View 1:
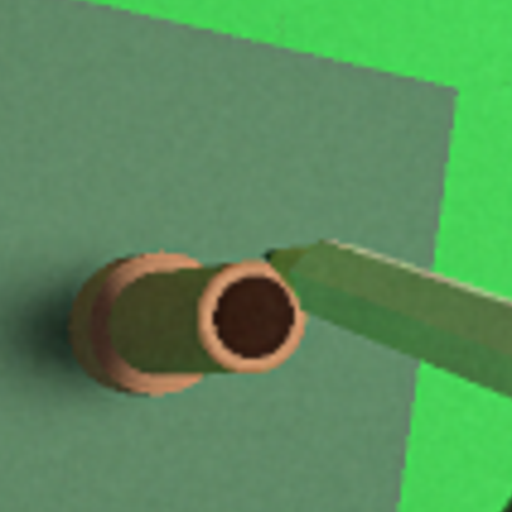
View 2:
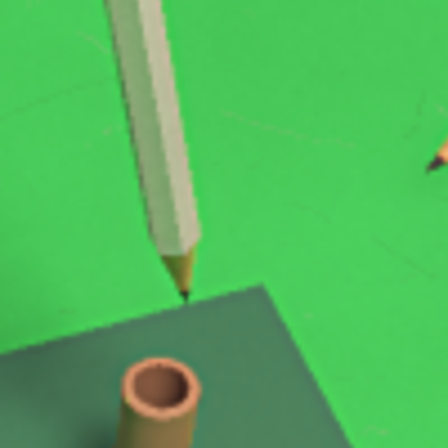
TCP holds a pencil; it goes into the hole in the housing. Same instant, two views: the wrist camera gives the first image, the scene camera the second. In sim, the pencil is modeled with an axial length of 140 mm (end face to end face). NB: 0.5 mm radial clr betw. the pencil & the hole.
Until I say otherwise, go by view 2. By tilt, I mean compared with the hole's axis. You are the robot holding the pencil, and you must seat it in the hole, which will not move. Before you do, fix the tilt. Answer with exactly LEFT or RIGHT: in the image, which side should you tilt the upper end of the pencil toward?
RIGHT

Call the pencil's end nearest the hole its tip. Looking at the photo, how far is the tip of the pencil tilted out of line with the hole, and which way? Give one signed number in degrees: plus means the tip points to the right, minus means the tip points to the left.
11°

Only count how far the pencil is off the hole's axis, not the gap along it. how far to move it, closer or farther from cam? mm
closer, 6.9 mm

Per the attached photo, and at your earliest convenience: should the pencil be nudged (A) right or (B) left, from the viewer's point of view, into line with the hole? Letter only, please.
B

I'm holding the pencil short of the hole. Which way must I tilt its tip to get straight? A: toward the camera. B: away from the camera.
A
